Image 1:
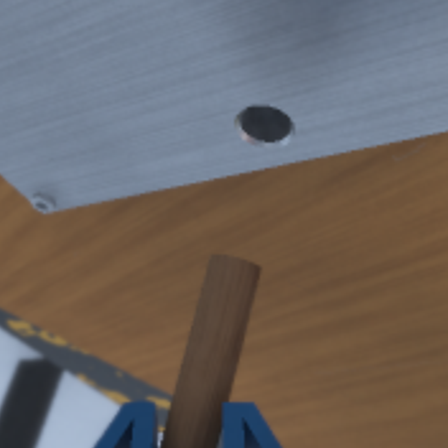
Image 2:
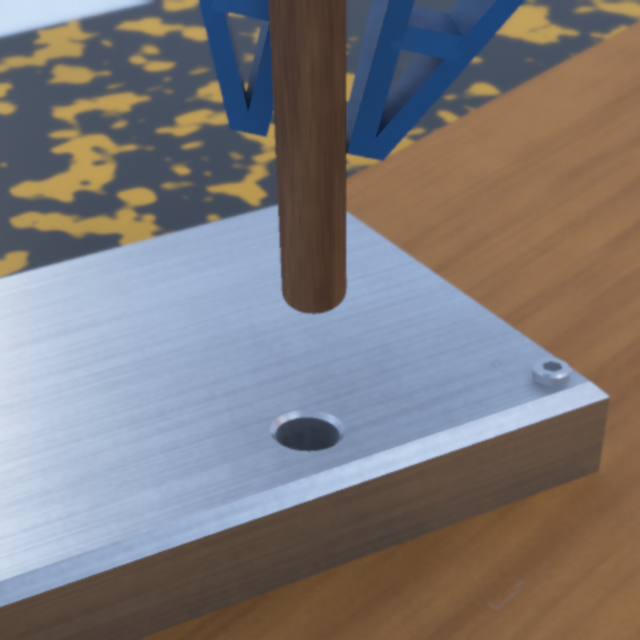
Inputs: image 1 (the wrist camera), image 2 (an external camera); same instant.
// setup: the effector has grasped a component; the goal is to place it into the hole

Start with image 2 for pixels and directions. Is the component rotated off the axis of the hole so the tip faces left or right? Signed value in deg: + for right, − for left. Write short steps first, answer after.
Tip at (314, 289)
30 mm back along its center line: (309, 88)
If it were straight, that would be at (321, 36)
The difference has a component of 10.3 px left
At about 9.7 px/mm, that's 10.3 / 9.7 = 1.1 mm
Its tail end leans asin(1.1 / 30) = 2° that way, so its tip points right
Answer: +2
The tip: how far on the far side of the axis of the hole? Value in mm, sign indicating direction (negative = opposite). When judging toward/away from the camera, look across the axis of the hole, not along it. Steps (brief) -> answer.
Image 2: tip at (314, 289), hole at (307, 430)
Image 1: tip at (235, 262), hole at (264, 127)
Let g be the gap along the axis, d the offset away from image 2's camera, and s the offset to the right in image 2
s ≈ 0.3 mm
In image 2 it looks 16.2 mm out along the axis: 0.84 g + 0.55 d = 16.2
In image 1 it looks 19.1 mm out along the axis: 0.74 g - 0.67 d - 0.04 s = 19.1
Solving: g = 22.0 mm, d = -4.2 mm
Answer: -4.2
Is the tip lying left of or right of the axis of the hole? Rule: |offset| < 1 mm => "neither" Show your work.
Tip at (314, 289), hole at (307, 430)
Gap along the axis ≈ 22.0 mm
Pushed straight in, it lands at (309, 448)
Its miss has a component of 2.5 px right
Scale that way ≈ 8.08 px/mm
Offset = 2.5 / 8.08 = 0.3 mm
Answer: neither
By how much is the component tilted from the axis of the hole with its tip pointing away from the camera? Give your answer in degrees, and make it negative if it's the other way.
+19
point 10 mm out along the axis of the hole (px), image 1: (252, 178)
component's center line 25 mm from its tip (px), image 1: (189, 442)
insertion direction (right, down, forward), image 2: [0.02, 0.81, 0.58]
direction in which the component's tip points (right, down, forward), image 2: [0.07, 0.57, 0.82]
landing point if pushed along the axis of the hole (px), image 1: (264, 145)
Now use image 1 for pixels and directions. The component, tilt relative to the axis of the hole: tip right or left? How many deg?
right, 1°
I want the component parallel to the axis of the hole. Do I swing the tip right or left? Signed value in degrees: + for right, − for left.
-1
